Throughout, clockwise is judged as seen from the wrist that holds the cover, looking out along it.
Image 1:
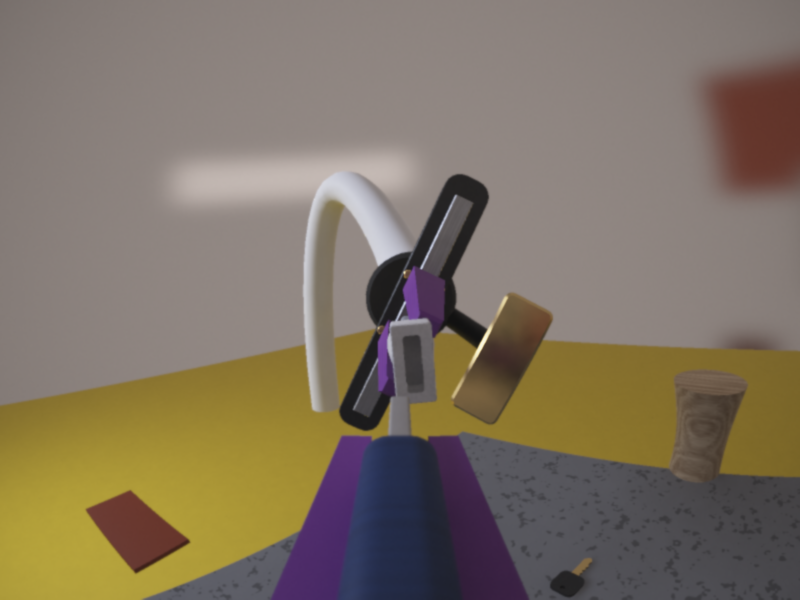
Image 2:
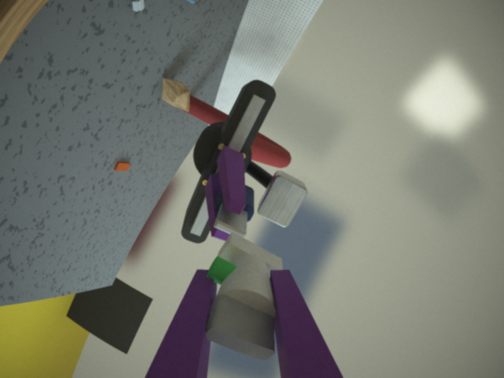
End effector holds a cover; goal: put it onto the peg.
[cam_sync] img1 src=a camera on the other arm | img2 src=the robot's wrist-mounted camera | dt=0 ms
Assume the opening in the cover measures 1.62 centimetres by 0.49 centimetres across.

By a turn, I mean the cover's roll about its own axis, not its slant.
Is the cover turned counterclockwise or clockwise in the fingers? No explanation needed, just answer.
clockwise
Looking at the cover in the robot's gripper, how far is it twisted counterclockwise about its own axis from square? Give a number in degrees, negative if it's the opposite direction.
-30
